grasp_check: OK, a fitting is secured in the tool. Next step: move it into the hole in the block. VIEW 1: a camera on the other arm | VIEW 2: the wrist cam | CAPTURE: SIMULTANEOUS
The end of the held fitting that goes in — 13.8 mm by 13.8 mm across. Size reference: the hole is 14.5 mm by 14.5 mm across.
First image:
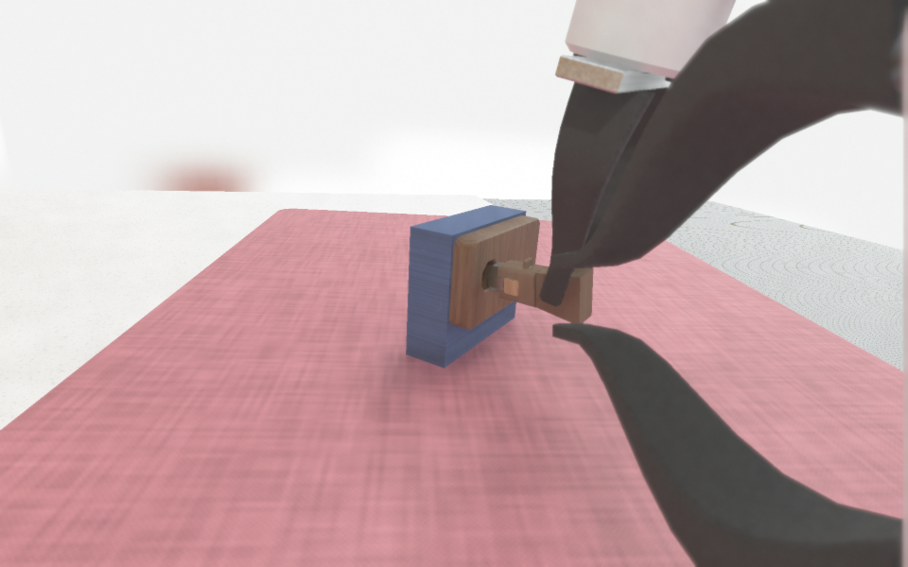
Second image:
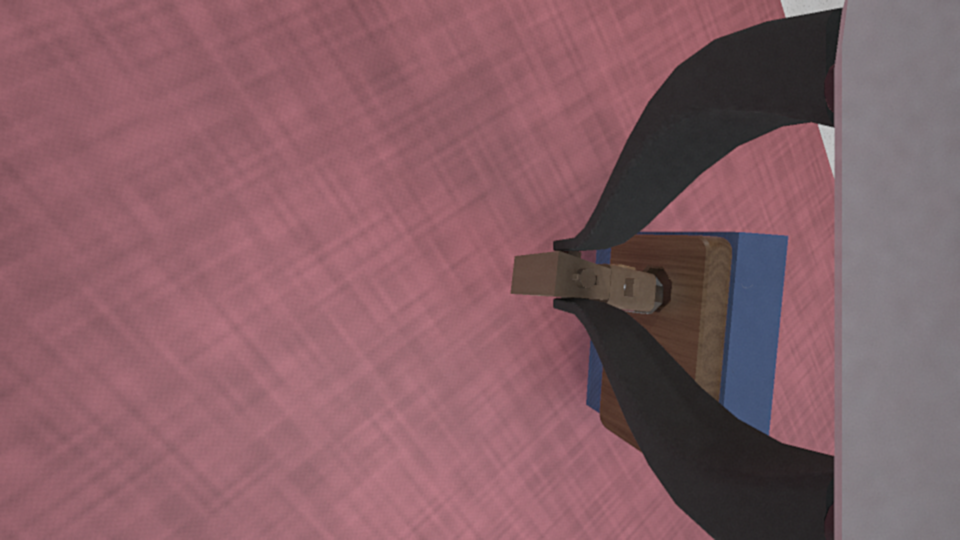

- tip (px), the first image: [495, 276]
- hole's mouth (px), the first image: [489, 275]
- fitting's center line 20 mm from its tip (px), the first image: [529, 284]
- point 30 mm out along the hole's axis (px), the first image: [545, 289]
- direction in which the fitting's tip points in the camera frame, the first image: [-0.78, -0.20, 0.60]
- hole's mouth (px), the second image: [653, 288]
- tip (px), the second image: [647, 294]
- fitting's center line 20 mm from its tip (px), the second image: [605, 286]
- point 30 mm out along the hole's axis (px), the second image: [583, 288]
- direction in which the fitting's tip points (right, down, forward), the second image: [0.88, 0.16, 0.44]
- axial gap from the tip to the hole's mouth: 2.1 mm
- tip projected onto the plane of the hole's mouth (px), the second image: [651, 294]
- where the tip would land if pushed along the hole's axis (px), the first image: [491, 275]
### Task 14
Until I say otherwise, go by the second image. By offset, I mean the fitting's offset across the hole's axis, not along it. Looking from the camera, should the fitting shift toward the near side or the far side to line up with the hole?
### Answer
Near side
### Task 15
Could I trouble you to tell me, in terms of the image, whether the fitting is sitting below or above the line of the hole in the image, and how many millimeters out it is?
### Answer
Below, 2.1 mm
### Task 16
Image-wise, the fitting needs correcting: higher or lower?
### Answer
Higher
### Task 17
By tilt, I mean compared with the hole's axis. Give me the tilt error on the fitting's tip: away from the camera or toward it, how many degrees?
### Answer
Away from the camera, 5°
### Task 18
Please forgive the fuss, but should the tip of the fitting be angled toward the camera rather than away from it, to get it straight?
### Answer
Yes
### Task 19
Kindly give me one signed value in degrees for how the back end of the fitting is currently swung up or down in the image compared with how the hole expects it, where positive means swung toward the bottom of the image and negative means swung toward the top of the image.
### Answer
-7°
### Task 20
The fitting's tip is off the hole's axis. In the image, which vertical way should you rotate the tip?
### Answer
Up
